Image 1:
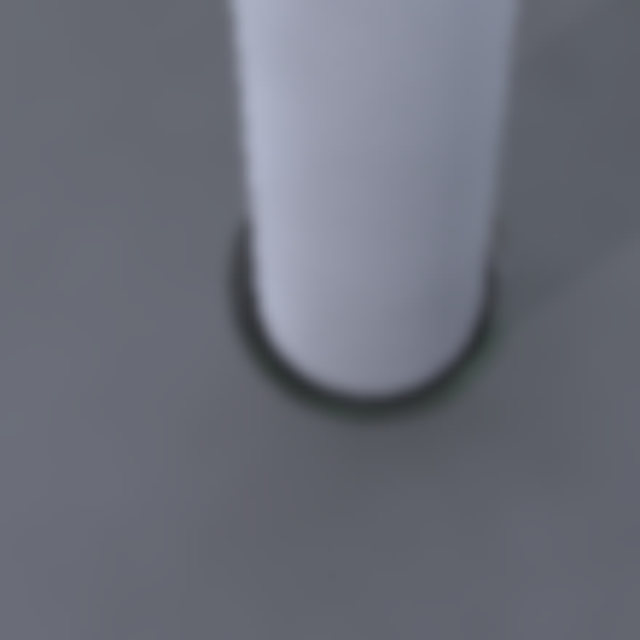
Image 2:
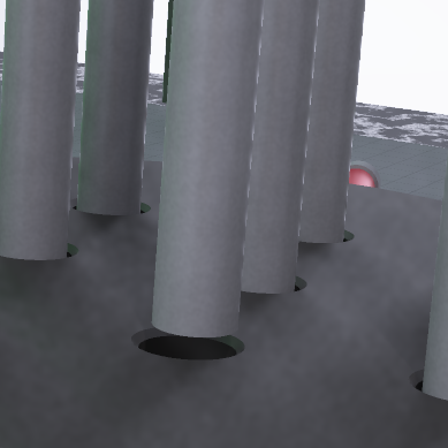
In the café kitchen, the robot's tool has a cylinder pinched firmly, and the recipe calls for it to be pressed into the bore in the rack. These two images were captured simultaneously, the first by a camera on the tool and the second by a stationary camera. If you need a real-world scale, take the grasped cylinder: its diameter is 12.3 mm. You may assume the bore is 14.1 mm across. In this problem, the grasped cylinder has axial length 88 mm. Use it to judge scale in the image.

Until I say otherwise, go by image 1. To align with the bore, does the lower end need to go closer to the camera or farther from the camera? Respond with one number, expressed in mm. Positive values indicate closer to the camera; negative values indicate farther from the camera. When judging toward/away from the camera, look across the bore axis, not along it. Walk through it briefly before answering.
Image 1: lower end at (370, 284), bore at (372, 282)
Image 2: lower end at (194, 324), bore at (188, 342)
Let g be the gap along the axis, d the offset away from image 1's camera, and s the offset to the right in image 1
s ≈ -0.1 mm
In image 1 it looks -0.1 mm out along the axis: 0.27 g + 0.96 d = -0.1
In image 2 it looks 2.6 mm out along the axis: 0.96 g + 0.13 d + 0.25 s = 2.6
Solving: g = 2.9 mm, d = -0.9 mm
Answer: -0.9
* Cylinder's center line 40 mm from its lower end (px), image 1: (374, 52)
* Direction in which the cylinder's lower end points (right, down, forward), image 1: [-0.03, 0.34, 0.94]
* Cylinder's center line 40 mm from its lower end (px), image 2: (215, 43)
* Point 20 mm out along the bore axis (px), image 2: (198, 205)
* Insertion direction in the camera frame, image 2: [-0.07, 0.97, 0.23]
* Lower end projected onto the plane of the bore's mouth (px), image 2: (193, 344)
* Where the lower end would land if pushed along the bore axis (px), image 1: (370, 298)

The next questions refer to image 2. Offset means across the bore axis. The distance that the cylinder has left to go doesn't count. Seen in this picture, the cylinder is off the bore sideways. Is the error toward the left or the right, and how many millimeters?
Toward the right, 0.8 mm
